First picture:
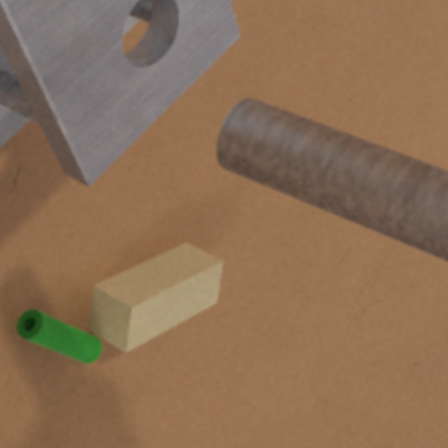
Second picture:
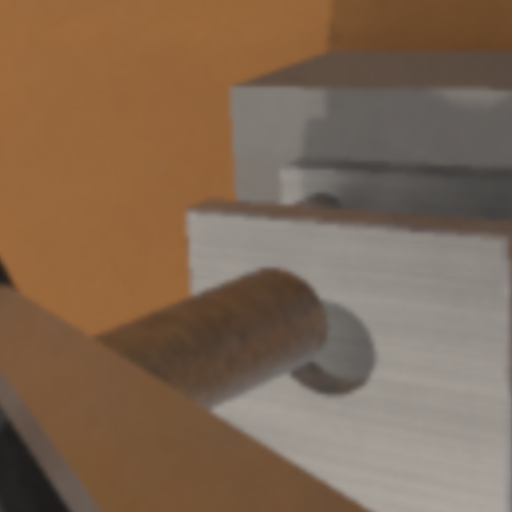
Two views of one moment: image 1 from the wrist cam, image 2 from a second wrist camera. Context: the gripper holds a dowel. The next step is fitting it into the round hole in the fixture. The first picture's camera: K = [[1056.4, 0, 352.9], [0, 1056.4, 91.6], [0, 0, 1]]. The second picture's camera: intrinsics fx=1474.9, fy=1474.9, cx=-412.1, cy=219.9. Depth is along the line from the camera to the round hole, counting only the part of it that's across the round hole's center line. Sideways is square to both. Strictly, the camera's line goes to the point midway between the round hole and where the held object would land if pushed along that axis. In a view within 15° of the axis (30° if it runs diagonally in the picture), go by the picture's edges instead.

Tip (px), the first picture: [239, 133]
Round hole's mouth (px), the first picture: [151, 29]
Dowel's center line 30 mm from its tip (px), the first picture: [428, 207]
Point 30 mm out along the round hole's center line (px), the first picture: [318, 97]
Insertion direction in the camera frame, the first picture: [-0.82, -0.33, 0.47]
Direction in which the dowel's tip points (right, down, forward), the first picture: [-0.86, -0.30, 0.42]
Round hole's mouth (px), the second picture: [323, 347]
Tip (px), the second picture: [278, 317]
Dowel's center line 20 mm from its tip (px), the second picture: [160, 369]
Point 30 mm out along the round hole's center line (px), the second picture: [180, 432]
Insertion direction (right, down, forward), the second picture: [0.78, -0.24, 0.57]
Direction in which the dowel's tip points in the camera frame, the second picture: [0.82, -0.22, 0.53]
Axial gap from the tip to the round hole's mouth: 17.5 mm
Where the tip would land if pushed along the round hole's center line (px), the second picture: [358, 273]
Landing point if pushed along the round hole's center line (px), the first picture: [149, 93]
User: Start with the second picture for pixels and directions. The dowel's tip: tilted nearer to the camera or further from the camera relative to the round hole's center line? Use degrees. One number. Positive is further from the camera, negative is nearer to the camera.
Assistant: -2
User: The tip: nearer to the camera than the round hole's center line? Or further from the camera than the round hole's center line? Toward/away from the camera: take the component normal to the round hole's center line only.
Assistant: Nearer
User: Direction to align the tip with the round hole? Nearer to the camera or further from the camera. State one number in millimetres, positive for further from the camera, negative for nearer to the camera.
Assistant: +9.0
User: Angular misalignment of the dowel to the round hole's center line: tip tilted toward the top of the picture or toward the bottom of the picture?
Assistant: Down
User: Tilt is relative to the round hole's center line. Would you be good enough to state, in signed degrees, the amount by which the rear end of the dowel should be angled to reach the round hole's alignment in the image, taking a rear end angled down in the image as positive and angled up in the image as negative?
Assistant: +3°
